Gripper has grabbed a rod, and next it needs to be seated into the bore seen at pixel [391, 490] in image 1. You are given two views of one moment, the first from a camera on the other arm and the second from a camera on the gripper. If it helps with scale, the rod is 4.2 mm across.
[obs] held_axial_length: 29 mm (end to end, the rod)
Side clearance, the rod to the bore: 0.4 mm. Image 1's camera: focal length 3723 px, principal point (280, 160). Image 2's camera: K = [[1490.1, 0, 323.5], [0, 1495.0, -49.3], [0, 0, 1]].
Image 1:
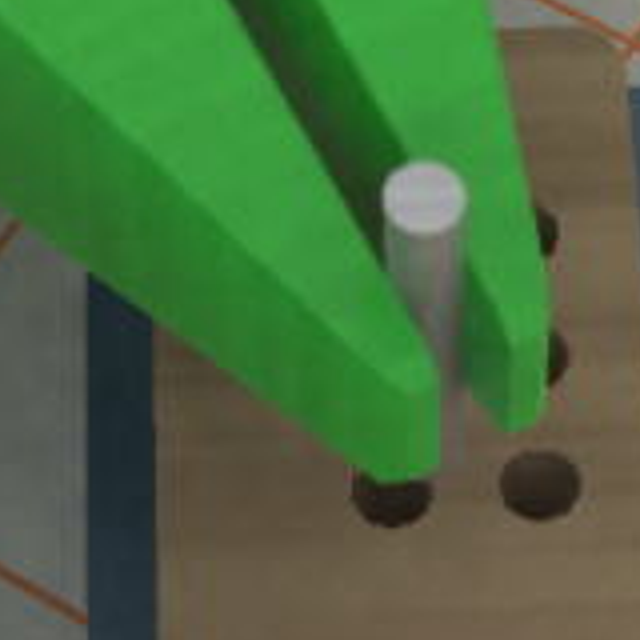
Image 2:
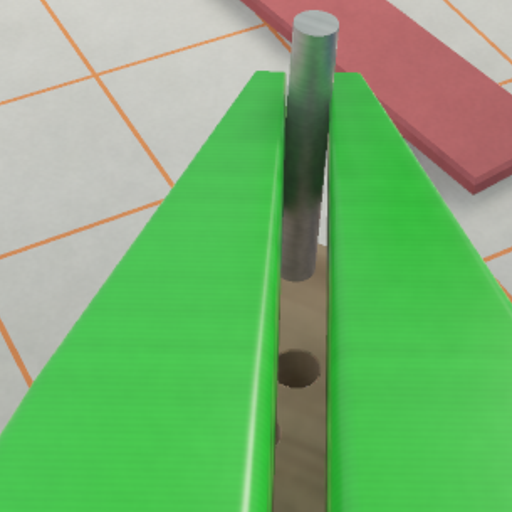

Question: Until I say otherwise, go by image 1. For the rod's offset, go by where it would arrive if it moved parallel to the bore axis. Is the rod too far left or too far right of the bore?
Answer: right
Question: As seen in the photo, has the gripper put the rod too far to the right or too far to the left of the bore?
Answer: It has put it too far to the right.
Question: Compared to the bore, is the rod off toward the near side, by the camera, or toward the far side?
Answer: Toward the near side, 2.9 mm.
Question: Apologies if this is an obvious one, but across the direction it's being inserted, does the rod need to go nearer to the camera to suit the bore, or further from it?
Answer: further
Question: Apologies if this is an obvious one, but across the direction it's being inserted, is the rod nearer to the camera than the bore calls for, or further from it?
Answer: nearer
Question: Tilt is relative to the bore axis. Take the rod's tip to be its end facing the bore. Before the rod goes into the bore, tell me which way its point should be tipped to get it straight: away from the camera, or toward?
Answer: Toward
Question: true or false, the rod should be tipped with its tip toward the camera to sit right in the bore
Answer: true
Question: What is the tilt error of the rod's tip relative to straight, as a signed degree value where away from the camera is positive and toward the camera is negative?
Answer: +2.8°
